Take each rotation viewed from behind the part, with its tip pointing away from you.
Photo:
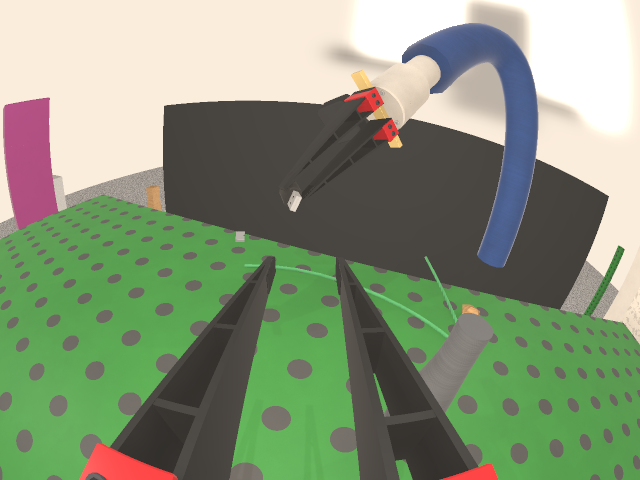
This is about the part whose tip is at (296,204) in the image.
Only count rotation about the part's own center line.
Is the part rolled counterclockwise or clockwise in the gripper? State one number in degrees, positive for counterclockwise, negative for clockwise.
-29

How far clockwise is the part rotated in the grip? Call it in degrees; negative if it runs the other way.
29
